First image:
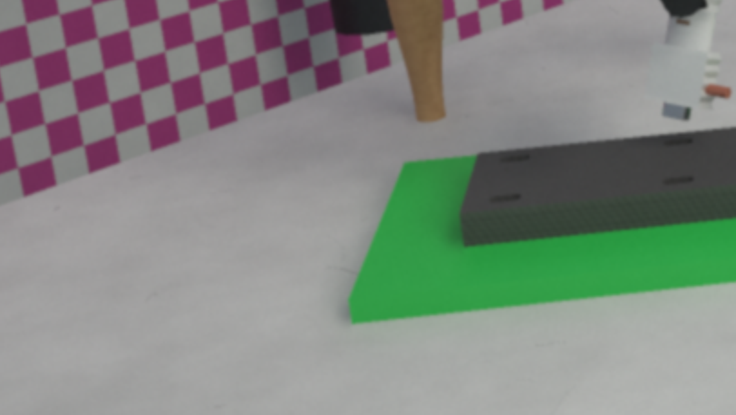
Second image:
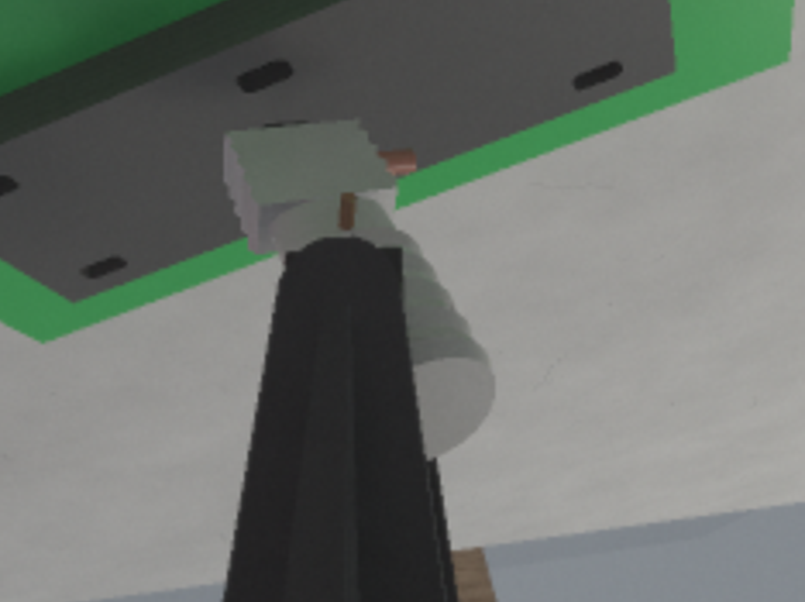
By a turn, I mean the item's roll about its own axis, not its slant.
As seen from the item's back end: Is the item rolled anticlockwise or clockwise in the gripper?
Clockwise
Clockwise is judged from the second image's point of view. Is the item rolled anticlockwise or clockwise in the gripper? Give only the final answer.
Clockwise
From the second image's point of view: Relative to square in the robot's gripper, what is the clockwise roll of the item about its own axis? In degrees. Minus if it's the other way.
24
